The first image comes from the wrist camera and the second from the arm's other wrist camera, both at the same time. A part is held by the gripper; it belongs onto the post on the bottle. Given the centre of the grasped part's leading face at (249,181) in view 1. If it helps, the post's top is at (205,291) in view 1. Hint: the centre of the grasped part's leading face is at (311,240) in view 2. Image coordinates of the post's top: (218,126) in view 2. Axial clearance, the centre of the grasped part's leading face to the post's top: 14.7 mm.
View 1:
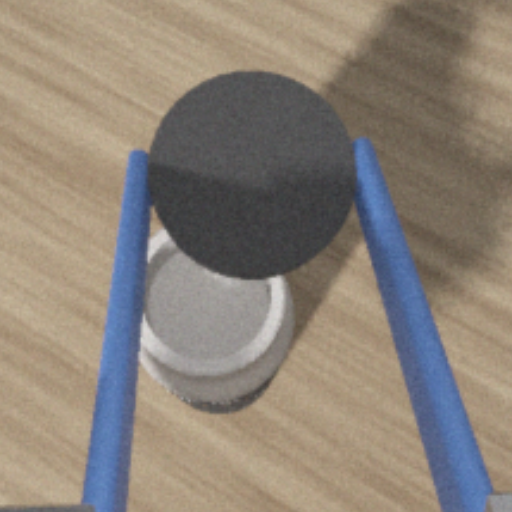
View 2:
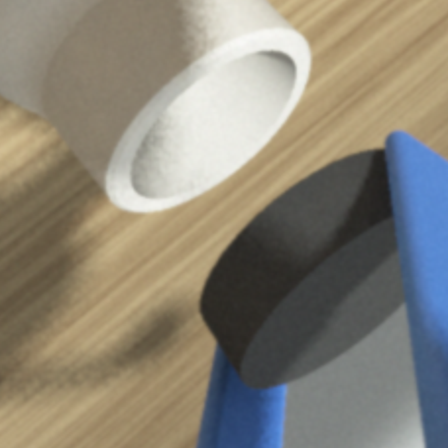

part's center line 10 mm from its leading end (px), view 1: (251,171)
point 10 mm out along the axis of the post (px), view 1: (203,282)
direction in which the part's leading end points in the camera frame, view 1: [0.06, 0.25, 0.97]
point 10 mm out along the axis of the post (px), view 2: (263,177)
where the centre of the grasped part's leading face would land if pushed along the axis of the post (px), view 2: (252,173)
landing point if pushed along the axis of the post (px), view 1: (248,202)

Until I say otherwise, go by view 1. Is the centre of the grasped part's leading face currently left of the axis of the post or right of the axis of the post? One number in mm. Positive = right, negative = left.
+9.7

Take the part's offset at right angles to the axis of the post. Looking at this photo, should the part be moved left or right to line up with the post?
It should be moved left.

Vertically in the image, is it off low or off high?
High

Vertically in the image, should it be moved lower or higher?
Lower

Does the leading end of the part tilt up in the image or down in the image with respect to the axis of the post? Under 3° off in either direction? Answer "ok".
up

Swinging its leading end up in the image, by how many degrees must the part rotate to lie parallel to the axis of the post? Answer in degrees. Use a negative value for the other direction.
-7.5

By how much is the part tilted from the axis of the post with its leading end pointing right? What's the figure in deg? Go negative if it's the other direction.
-0.5
